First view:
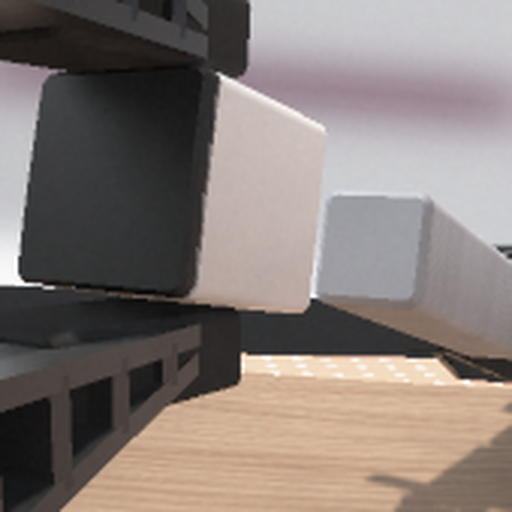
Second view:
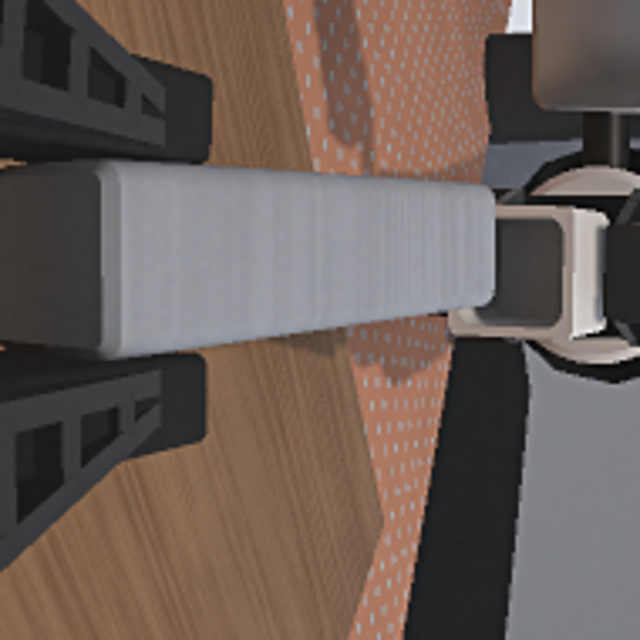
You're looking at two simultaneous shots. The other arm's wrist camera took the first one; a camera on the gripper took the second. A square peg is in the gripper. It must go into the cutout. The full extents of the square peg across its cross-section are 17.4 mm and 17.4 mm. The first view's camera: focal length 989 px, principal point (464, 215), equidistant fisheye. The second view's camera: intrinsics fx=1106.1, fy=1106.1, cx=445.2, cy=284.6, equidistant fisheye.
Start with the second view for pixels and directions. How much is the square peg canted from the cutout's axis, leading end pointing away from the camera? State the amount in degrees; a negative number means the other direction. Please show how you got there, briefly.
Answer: If it were straight, the square peg would be seen about 22° from end-on
It's seen about 28° from end-on
Its tail end leans 28 - 22 = 6° farther from the camera, so its leading end points closer to the camera
So: -6
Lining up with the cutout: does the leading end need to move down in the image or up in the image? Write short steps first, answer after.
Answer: Leading end at (443, 244), cutout at (510, 271)
Gap along the axis ≈ 29.9 mm
Pushed straight in, it lands at (510, 246)
Its miss has a component of 25.3 px up in the image
Scale that way ≈ 5.84 px/mm
Offset = 25.3 / 5.84 = 4.3 mm
So: down
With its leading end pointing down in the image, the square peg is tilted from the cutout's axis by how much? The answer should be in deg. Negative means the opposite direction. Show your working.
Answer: Leading end at (443, 244)
50 mm back along its center line: (227, 252)
If it were straight, that would be at (262, 239)
The difference has a component of 12.2 px down in the image
At about 9.41 px/mm, that's 12.2 / 9.41 = 1.3 mm
Its tail end leans asin(1.3 / 50) = 1° that way, so its leading end points up in the image
So: -1
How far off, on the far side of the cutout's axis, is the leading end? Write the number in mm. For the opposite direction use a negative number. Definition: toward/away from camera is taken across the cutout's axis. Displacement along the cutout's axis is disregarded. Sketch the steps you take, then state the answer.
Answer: The second view: leading end at (443, 244), cutout at (510, 271)
The first view: leading end at (370, 246), cutout at (236, 214)
Let g be the gap along the axis, d the offset away from the second view's camera, and s the offset downward in the second view
s ≈ -4.3 mm
In the second view it looks 9.5 mm out along the axis: 0.33 g + 0.94 d + 0.03 s = 9.5
In the first view it looks 20.0 mm out along the axis: 0.55 g + 0.15 d - 0.82 s = 20.0
Solving: g = 30.0 mm, d = -0.3 mm
So: -0.3
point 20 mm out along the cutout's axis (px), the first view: (312, 236)
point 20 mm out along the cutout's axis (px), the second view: (467, 273)
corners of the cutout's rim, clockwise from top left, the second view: (459, 216), (564, 217), (562, 329), (458, 324)
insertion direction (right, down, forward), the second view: [0.38, -0.02, 0.92]
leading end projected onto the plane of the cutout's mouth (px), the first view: (266, 215)
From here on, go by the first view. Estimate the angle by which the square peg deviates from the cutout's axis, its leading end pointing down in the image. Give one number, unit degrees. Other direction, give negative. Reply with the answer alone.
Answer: -5
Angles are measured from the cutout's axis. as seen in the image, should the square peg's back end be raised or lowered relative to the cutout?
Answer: it should be raised.
